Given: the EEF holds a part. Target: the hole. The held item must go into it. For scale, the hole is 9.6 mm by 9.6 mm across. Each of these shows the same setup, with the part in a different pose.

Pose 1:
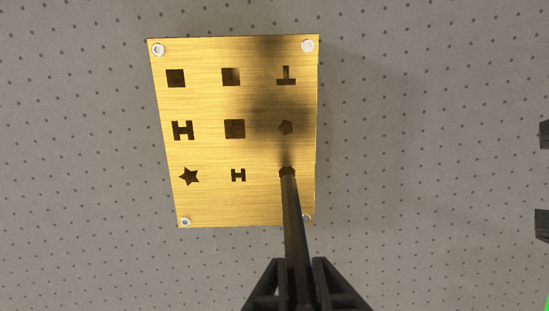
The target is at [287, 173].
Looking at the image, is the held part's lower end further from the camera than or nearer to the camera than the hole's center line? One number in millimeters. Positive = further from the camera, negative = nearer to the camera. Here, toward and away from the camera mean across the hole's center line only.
0.0
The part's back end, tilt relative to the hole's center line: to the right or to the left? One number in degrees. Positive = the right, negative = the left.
0
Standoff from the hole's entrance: 9.2 mm

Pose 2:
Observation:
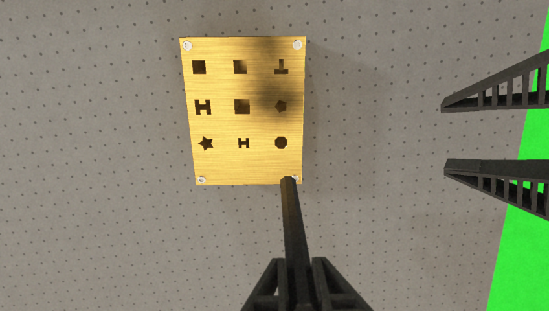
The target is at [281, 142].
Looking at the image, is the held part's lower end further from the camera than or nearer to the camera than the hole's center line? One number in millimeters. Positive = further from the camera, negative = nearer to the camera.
1.3
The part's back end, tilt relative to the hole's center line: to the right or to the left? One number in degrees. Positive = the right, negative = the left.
0
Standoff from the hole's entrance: 65.0 mm

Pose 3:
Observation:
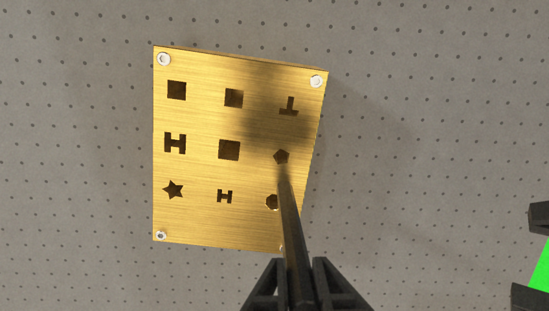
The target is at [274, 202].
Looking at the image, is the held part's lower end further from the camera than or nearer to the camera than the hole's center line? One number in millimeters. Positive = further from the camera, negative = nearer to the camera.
-9.4
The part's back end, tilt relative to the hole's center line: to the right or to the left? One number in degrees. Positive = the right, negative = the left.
1
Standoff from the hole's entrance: 1.1 mm

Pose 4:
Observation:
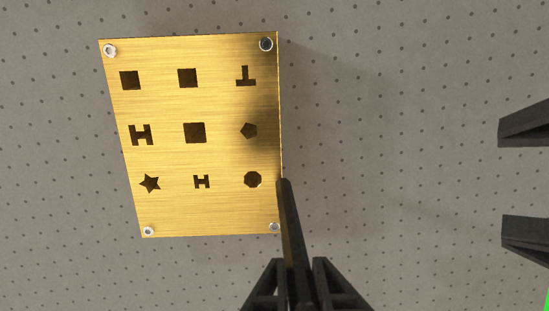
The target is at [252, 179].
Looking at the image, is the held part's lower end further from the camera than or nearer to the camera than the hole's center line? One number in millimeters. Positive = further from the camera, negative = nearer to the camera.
1.9
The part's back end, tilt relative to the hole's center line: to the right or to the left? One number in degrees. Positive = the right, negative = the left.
3
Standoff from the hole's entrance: 0.3 mm
